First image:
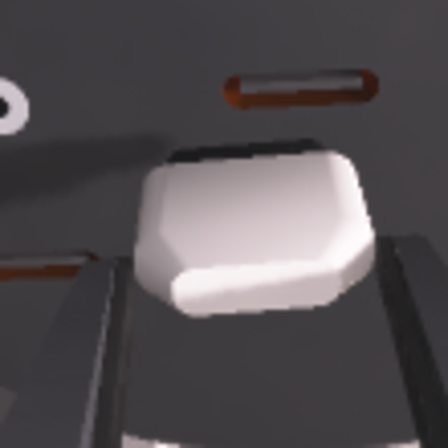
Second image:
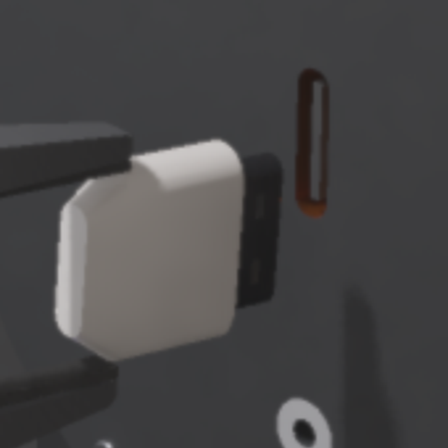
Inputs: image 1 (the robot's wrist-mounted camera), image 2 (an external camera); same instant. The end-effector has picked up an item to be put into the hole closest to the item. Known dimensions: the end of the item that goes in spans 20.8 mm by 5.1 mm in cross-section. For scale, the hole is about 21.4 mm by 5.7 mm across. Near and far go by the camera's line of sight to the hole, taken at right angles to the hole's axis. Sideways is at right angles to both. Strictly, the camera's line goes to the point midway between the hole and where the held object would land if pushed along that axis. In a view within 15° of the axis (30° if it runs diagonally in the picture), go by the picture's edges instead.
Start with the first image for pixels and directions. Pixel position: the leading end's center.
(246, 160)
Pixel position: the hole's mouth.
(301, 88)
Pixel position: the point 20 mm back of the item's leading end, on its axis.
(252, 236)
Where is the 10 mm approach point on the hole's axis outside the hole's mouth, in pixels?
(303, 131)
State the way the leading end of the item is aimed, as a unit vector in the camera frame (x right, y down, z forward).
[0.00, -0.46, 0.89]
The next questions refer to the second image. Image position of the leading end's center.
(268, 227)
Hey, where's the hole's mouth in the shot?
(312, 143)
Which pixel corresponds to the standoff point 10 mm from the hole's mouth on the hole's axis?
(261, 164)
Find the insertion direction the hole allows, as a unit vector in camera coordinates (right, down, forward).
[0.60, -0.21, 0.77]
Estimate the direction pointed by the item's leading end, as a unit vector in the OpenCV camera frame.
[0.75, -0.10, 0.66]
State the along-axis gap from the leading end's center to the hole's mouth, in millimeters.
11.8
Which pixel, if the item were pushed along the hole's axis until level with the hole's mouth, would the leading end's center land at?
(327, 200)
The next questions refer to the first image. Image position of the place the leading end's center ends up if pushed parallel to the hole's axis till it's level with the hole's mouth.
(248, 109)
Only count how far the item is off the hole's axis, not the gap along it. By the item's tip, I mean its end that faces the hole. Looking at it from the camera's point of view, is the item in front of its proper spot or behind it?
behind
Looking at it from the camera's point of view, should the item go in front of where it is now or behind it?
front
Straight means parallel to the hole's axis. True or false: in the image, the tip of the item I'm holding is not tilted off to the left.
False
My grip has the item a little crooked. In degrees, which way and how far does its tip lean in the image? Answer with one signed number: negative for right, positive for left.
3°
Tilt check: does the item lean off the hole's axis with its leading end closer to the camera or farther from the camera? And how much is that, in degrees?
12 degrees farther
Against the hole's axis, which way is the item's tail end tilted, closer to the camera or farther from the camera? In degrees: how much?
12 degrees closer
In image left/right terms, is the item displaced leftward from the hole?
Yes
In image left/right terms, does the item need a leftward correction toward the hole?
No
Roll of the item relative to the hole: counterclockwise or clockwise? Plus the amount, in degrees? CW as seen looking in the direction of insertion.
0 degrees
